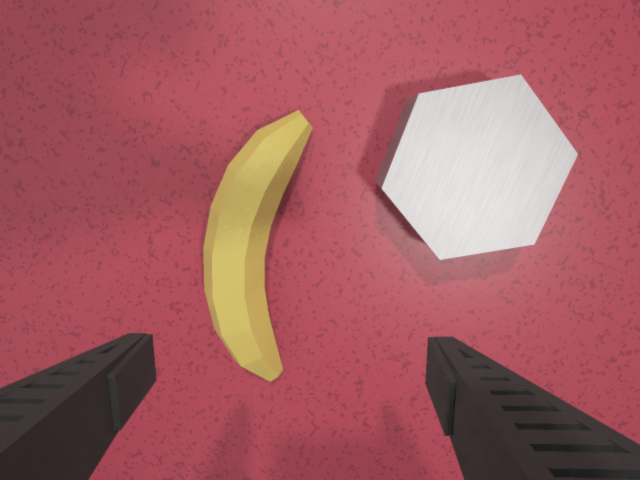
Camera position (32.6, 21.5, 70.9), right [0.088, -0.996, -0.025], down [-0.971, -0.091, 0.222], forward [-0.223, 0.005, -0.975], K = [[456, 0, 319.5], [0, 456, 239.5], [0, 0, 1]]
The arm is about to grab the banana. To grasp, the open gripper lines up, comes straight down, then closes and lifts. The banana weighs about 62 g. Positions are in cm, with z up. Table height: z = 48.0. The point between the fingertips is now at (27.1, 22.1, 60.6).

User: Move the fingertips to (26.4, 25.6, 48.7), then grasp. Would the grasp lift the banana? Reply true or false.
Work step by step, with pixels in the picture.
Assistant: Open fingertips: (175, 253) and (306, 254)
Their height above the table: 0.7 cm
Way in: clear.
The fingers overlap it by 2.0 cm from their tips.
Width at the pads: 3.1 cm
Once gripped, the pads press on it about 5° from head-on.
Weight: about 62 g
Center of mass: (246, 253), 0.6 cm horizontally from the middle of where it's gripped
The pads can hold that.
Answer: true
